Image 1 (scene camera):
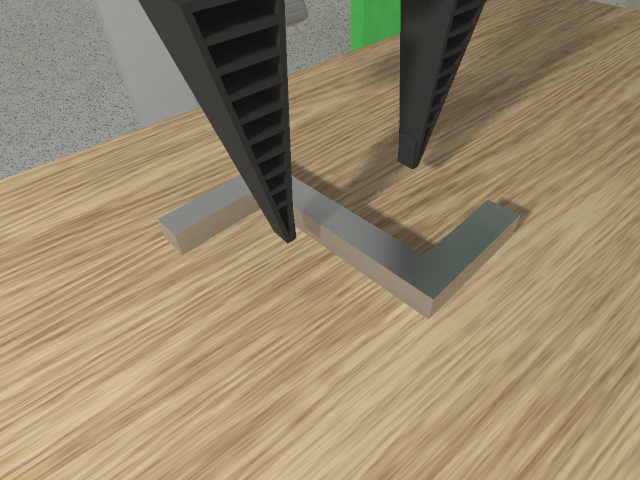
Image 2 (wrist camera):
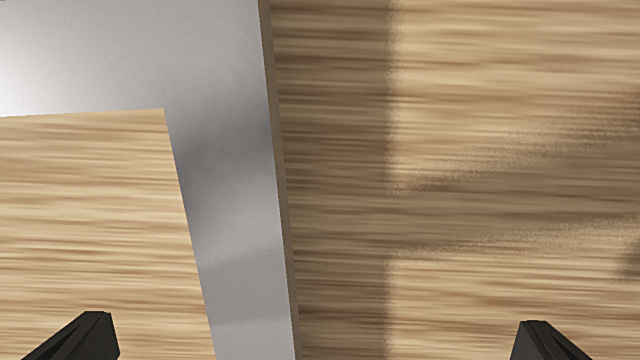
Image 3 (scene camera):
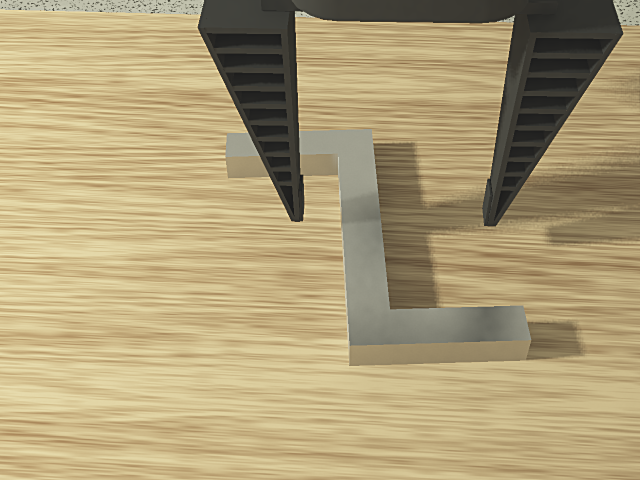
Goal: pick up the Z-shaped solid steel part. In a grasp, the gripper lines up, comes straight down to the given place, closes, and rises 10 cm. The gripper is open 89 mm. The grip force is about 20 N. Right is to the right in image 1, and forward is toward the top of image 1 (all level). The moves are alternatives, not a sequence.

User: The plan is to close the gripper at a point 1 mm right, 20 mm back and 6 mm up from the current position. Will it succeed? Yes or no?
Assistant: No

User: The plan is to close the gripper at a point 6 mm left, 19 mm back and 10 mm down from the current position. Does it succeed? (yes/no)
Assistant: yes

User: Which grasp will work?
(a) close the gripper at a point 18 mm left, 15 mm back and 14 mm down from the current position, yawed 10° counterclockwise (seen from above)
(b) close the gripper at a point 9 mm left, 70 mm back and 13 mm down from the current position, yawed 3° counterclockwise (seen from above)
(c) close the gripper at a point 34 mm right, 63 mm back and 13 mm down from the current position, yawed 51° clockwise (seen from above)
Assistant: (a)

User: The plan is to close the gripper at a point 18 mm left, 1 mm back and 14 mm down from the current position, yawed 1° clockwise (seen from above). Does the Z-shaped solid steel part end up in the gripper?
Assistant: Yes

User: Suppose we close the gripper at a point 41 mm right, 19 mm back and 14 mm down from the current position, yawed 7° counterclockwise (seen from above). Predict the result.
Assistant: It swings in the fingers, since they grip too far from its center of mass.

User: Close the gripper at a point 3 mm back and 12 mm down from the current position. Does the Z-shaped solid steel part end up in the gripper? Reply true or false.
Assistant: true

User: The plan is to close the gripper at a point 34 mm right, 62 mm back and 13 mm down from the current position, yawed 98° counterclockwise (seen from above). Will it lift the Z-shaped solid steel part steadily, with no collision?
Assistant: No.

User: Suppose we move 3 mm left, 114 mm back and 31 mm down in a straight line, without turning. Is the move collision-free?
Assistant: No.

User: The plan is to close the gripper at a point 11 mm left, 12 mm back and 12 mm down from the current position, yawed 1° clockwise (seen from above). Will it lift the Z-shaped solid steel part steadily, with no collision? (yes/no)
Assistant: yes

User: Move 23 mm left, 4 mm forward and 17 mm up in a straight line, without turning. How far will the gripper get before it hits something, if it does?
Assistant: All the way

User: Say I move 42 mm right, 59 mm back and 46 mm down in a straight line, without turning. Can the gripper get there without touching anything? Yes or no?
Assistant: No

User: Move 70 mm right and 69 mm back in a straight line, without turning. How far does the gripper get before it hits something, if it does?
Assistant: All the way
